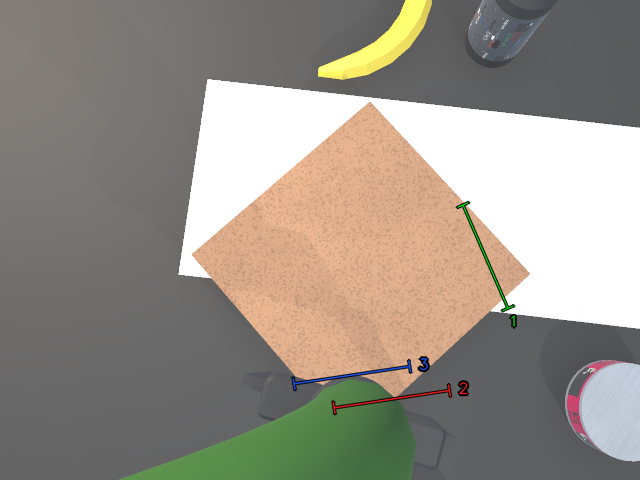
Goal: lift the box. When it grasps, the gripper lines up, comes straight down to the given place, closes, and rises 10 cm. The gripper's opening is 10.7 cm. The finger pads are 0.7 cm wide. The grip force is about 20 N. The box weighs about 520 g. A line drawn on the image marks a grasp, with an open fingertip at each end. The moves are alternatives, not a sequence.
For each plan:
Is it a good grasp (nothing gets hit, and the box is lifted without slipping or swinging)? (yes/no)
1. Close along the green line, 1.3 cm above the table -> no
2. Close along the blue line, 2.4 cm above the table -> no
